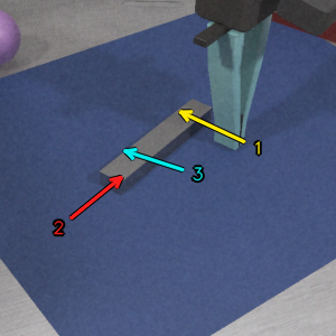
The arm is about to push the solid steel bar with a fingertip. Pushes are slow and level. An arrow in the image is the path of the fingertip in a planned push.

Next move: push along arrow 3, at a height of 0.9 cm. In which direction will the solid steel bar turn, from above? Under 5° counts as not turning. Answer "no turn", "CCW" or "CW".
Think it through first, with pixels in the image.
The push goes from [182, 169] to [125, 151].
In the image, it goes mostly left.
The center of mass is at [159, 143].
The push's line passes below the center of mass.
Pushing left, below the center of mass, turns it clockwise.
Answer: CW
